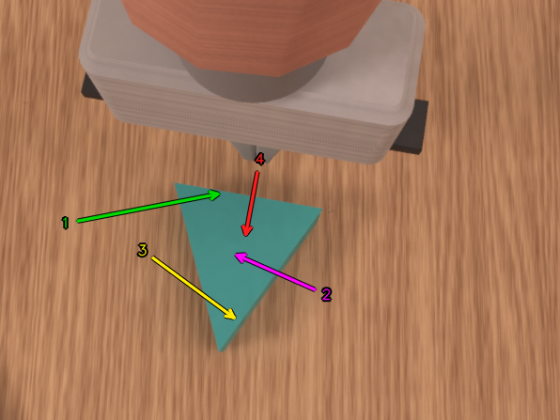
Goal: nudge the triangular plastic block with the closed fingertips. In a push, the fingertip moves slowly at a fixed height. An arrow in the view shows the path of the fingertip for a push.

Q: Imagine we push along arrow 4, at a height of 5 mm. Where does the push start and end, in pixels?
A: From [257, 172] to [245, 234]

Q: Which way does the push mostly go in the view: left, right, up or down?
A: down

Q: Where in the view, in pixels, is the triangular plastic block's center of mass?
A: [240, 252]

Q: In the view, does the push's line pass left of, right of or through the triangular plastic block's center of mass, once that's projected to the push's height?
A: Through it

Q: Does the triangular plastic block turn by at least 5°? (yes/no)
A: no
